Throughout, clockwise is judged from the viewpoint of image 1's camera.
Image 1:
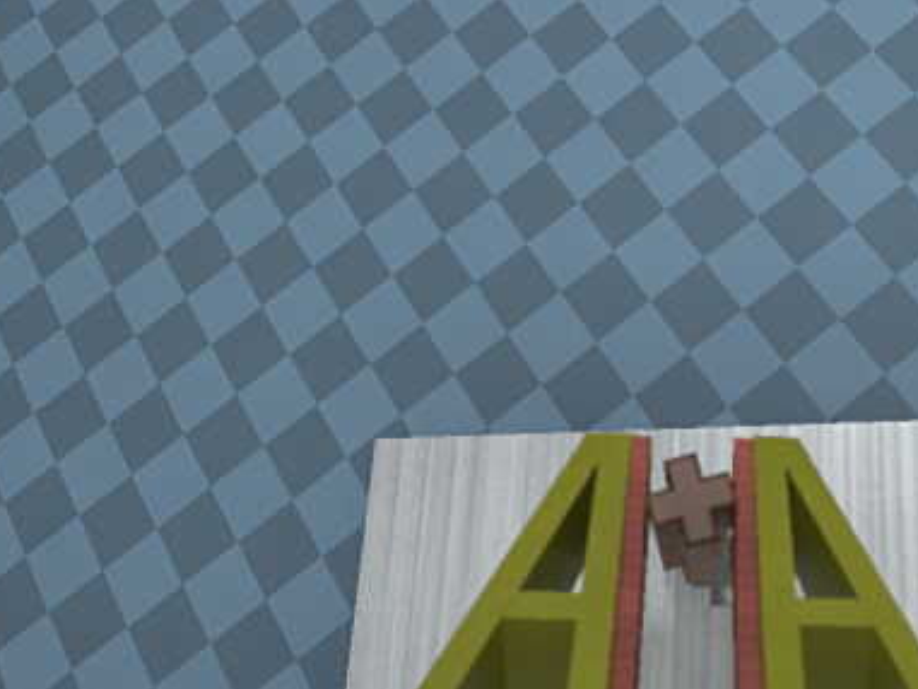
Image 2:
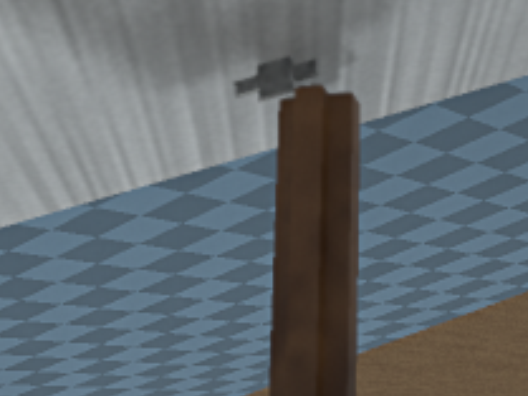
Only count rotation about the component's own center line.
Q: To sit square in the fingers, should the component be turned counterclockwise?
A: no
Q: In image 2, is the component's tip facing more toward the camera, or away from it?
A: away
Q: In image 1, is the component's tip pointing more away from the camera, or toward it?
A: away
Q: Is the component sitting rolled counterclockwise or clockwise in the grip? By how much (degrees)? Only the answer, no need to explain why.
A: counterclockwise, 17°
